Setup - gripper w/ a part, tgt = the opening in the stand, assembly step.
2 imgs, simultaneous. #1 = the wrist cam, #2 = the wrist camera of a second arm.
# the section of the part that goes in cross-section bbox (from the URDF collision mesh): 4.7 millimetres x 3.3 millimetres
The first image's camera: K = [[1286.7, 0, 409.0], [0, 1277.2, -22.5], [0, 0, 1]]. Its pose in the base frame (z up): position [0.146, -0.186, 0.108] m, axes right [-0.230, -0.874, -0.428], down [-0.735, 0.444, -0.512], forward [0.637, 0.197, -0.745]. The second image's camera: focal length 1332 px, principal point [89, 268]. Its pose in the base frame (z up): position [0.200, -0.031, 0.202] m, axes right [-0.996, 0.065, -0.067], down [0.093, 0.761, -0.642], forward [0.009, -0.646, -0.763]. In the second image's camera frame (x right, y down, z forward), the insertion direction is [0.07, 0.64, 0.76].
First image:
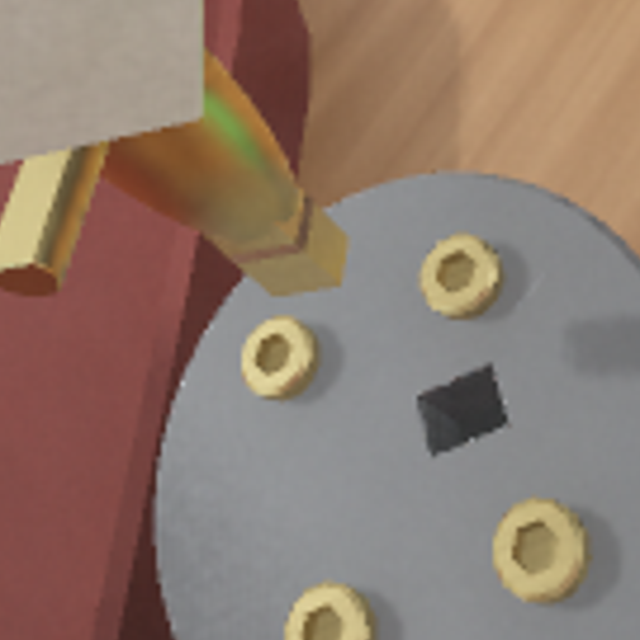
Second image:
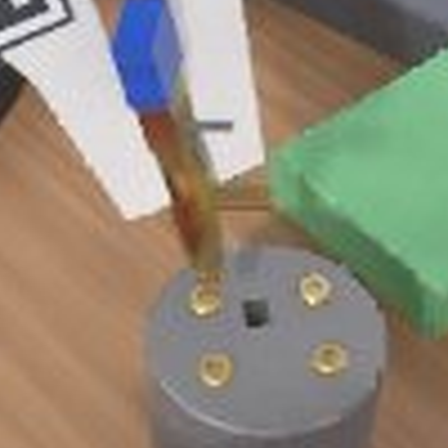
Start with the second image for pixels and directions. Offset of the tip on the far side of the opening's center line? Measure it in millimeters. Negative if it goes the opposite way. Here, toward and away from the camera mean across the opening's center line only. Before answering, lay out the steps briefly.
The second image: tip at [215, 286], opening at [256, 312]
The first image: tip at [313, 268], opening at [461, 409]
Let g be the gap along the axis, d the offset away from the second image's camera, and s the offset to the right in the second image
s ≈ -6.5 mm
In the second image it looks 3.6 mm out along the axis: 0.62 g + 0.79 d + 0.02 s = 3.6
In the first image it looks 11.6 mm out along the axis: 0.47 g - 0.66 d - 0.59 s = 11.6
Solving: g = 11.0 mm, d = -3.9 mm
Answer: -3.9
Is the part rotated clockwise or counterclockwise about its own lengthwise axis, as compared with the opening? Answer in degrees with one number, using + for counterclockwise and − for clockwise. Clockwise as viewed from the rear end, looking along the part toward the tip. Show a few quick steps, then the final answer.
Across its tip, its midline runs from [205, 285] to [226, 286]
Matched to the opening, that would run from [205, 288] to [226, 284]
So it's rolled about 17° clockwise
Answer: -17
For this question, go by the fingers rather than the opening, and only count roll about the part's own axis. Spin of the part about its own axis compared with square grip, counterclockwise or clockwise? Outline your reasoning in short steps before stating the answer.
Across its tip, its midline runs from [205, 285] to [226, 286]
Square in the fingers, that would run from [205, 290] to [225, 281]
So it's rolled about 32° clockwise
Answer: Clockwise
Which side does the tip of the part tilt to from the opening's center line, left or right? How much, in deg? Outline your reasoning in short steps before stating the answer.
Tip at [215, 286]
50 mm back along its center line: [145, 44]
If it were straight, that would be at [217, 29]
The difference has a component of 71.8 px left
At about 8.12 px/mm, that's 71.8 / 8.12 = 8.8 mm
Its rear end leans asin(8.8 / 50) = 10° that way, so its tip points right
Answer: 10° right
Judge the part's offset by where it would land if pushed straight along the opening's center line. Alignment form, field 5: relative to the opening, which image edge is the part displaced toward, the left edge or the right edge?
Left edge
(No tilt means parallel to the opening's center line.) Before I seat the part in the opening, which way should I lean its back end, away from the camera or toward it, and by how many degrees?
Away from the camera, by 2 degrees.
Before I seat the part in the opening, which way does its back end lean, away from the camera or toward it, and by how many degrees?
Toward the camera, by 2 degrees.
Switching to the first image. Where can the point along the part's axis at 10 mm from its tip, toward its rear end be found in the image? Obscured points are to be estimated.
[218, 179]
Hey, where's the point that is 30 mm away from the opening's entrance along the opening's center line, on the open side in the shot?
[193, 236]
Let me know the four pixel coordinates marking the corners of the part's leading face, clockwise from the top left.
[285, 250], [350, 238], [342, 287], [275, 299]
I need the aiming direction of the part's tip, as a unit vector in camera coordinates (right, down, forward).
[0.47, 0.63, 0.62]
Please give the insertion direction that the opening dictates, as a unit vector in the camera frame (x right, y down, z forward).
[0.43, 0.51, 0.74]
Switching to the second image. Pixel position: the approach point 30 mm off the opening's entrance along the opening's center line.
[262, 182]
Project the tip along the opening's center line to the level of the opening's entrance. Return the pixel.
[215, 330]
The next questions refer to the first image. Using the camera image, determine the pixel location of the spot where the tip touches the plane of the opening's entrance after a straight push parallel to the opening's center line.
[395, 326]
